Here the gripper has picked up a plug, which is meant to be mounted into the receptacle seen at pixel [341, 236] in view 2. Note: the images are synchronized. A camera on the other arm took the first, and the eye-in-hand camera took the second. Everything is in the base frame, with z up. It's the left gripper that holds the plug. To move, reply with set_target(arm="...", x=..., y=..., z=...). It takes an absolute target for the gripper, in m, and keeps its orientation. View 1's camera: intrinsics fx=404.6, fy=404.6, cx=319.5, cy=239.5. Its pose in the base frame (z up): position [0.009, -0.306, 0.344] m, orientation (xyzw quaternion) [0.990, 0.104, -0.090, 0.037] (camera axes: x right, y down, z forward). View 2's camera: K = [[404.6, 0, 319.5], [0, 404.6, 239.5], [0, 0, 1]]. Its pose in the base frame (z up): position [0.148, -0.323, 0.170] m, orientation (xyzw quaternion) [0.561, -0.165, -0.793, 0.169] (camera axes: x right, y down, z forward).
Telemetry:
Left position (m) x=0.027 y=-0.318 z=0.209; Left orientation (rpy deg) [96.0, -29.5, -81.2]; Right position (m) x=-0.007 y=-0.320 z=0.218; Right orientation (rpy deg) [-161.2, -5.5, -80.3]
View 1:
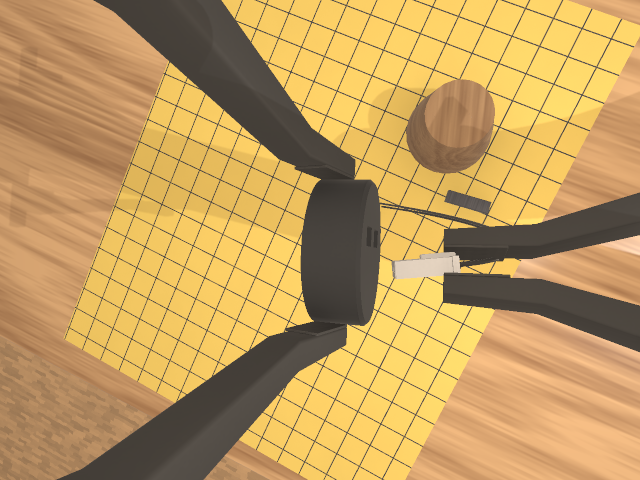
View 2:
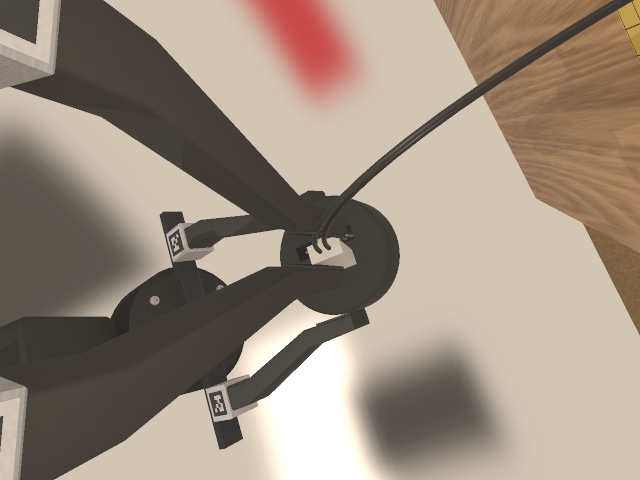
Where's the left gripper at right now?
x=0.027 y=-0.318 z=0.209

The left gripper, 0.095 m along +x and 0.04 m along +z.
set_target(arm="left", x=0.122, y=-0.318, z=0.249)

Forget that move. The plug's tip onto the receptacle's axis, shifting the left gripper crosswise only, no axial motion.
set_target(arm="left", x=0.025, y=-0.308, z=0.208)
